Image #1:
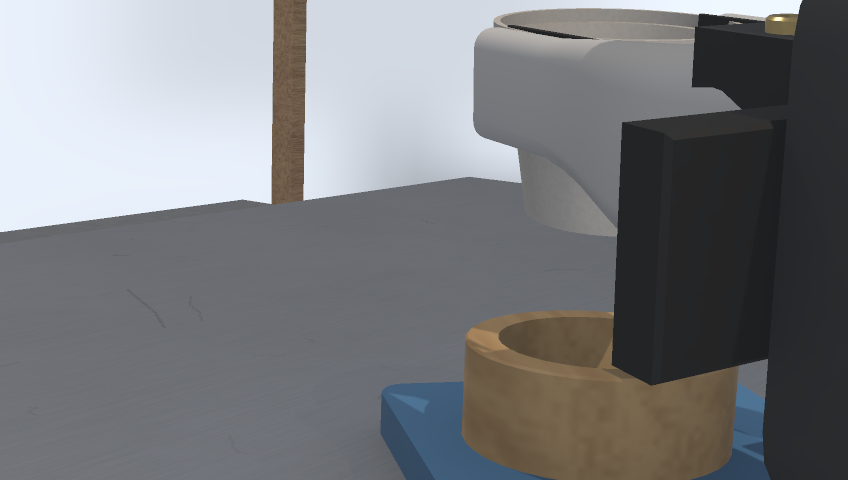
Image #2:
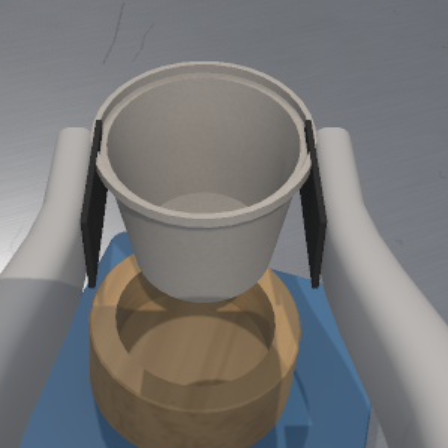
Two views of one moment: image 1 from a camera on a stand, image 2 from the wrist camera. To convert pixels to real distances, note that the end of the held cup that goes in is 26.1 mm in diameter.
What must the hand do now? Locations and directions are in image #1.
Tilt the held cup's back end 6.9° farther from the camera, pivoting on its bottom. Then guide it straight in.
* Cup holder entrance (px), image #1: x=600, y=341
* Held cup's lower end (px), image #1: x=608, y=212
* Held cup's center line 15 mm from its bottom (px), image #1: x=614, y=117
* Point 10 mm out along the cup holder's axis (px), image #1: x=604, y=279
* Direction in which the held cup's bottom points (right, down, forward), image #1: [-0.02, 0.96, 0.29]
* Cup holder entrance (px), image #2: x=195, y=315
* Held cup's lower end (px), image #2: x=203, y=243
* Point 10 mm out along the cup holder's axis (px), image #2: x=199, y=282
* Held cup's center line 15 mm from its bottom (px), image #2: x=203, y=189
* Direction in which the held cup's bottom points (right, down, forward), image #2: [0.00, 0.78, 0.62]
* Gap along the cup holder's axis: 20.7 mm
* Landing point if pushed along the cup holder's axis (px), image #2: x=196, y=316
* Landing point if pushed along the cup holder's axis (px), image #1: x=601, y=341
